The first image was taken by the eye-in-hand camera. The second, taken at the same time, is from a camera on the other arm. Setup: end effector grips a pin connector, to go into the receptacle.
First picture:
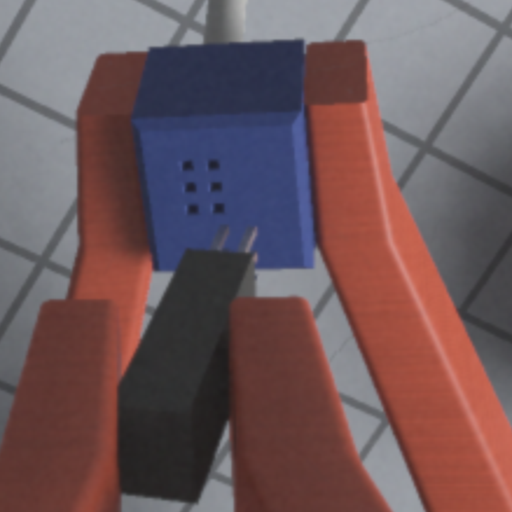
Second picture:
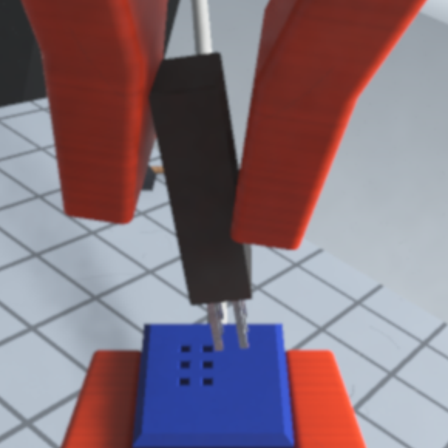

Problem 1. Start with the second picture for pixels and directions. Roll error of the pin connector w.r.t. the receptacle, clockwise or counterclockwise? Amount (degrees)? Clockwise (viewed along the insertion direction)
1 degree clockwise
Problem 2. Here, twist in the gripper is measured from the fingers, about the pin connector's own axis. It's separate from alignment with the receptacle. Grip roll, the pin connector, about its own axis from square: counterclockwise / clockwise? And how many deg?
3 degrees counterclockwise
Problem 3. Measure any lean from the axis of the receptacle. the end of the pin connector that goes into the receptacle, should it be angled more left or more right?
left
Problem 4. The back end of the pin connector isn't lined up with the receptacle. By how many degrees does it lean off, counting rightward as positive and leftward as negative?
-9°
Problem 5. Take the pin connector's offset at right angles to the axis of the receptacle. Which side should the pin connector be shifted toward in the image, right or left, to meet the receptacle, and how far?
Left, 3.9 mm
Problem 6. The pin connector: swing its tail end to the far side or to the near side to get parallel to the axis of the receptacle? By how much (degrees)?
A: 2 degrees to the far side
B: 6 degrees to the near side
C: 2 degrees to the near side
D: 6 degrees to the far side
B
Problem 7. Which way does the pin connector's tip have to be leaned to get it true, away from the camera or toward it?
Away
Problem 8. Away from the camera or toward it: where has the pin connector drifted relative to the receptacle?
Toward it
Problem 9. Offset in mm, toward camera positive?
2.6 mm
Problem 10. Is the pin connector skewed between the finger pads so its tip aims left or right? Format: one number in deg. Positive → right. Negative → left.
16
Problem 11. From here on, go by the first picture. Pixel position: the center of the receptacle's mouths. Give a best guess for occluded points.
(202, 187)
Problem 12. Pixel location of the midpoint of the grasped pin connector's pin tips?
(239, 252)
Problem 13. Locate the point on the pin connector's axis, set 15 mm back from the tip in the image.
(200, 344)
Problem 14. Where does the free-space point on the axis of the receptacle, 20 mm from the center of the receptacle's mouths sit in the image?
(182, 318)
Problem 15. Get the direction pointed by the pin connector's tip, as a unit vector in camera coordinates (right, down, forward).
[0.28, -0.36, 0.89]
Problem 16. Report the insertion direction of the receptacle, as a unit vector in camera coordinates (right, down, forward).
[0.12, -0.45, 0.89]
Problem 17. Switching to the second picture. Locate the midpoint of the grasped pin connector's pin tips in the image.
(231, 331)
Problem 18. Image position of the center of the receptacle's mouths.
(195, 364)
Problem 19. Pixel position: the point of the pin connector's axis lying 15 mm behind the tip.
(209, 208)
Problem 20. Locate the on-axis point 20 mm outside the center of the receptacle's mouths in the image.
(193, 218)
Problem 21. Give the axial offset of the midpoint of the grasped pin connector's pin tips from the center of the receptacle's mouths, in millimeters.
7.3
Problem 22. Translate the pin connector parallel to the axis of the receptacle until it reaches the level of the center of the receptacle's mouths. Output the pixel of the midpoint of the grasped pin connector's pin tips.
(231, 381)
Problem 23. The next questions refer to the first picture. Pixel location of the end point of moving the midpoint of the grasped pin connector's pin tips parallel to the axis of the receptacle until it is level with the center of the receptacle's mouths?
(244, 208)
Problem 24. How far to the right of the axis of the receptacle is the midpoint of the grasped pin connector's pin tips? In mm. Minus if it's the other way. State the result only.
4.3
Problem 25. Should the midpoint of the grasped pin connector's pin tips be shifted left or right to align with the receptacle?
Left
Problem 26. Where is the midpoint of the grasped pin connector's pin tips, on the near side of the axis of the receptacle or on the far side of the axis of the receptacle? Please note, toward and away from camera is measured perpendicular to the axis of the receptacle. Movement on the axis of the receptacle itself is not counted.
Far side
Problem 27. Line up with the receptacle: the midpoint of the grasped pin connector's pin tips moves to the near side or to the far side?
Near side
